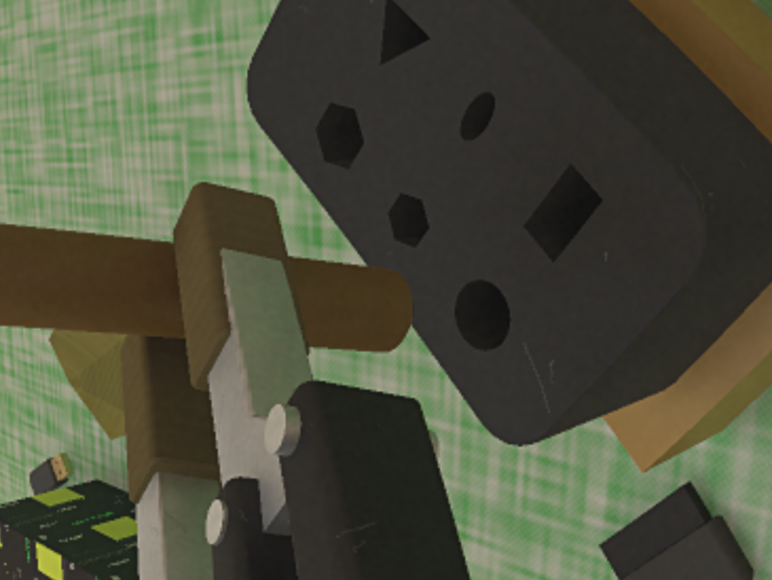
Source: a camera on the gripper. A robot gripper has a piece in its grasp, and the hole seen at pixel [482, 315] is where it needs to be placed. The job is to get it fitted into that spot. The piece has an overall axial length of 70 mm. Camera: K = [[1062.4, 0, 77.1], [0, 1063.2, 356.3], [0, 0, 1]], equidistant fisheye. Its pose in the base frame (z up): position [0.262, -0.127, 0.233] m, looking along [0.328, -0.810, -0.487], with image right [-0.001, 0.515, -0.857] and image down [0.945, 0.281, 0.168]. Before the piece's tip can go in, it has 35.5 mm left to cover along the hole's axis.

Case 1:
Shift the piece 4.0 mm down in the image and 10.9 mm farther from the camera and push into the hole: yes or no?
No. Swing the piece's back end 13 degrees down in the image and 4 degrees closer to the camera, pivoting on its tip. Then make that move, and push it straight in.

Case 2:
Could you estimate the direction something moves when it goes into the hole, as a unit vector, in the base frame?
[0.00, 0.00, -1.00]

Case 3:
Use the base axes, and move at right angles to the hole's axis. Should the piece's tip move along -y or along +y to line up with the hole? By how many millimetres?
8.3 mm -y

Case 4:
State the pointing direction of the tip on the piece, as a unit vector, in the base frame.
[0.18, 0.16, -0.97]

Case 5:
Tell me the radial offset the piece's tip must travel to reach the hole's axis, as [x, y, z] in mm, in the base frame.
[8.1, -8.3, 0.0]

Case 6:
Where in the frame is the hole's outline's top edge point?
(474, 280)

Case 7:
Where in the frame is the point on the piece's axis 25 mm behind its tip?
(264, 298)

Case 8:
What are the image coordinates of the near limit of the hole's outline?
(509, 309)

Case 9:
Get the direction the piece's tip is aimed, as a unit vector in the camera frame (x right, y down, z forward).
[0.91, 0.05, 0.40]

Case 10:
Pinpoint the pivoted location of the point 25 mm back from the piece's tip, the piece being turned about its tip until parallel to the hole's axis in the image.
(276, 336)

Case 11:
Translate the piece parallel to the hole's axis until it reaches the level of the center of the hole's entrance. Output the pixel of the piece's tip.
(521, 284)
